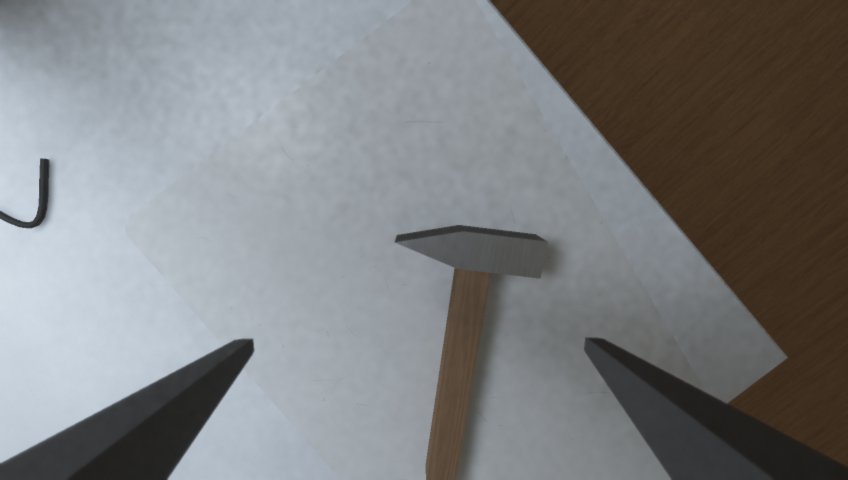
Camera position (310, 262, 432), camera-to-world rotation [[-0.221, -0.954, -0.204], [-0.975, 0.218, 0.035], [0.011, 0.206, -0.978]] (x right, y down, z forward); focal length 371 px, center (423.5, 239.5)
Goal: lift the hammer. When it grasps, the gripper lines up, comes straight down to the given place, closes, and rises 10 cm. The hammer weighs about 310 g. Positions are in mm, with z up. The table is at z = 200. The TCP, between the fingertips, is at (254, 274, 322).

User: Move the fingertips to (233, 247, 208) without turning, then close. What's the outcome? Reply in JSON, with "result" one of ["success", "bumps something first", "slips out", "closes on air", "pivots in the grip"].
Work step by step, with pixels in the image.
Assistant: Open fingertips: (385, 277) and (553, 277)
Their height above the table: 8 mm
Way in: clear.
The fingers overlap it by 9 mm from their tips.
Width at the pads: 20 mm
Once gripped, the pads press on it about 5° from head-on.
Weight: about 310 g
Center of mass: (478, 263), 11 mm horizontally from the middle of where it's gripped
The pads can hold that.
Answer: {"result": "success"}
